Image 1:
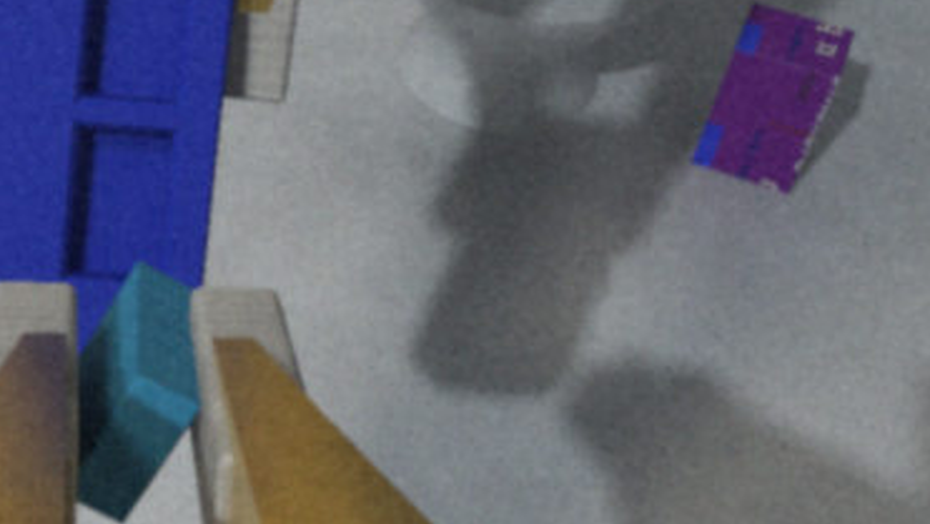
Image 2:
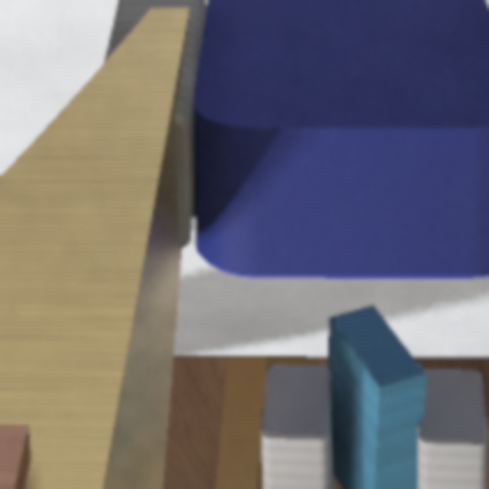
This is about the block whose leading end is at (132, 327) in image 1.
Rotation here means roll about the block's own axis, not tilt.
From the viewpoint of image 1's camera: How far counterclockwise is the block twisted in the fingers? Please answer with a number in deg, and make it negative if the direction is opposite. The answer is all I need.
-28

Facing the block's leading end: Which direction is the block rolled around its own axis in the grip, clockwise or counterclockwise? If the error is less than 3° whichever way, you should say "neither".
Counterclockwise

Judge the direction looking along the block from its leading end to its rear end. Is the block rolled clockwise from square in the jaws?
No

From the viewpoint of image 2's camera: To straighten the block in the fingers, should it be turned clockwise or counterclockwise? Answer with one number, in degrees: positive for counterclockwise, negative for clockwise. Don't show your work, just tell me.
-28
